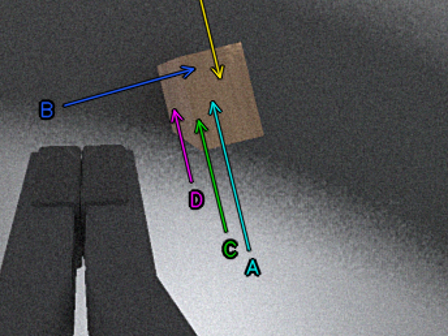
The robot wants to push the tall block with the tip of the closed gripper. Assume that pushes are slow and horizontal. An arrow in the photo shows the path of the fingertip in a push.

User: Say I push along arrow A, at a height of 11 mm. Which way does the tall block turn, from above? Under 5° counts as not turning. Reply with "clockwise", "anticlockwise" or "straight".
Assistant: anticlockwise
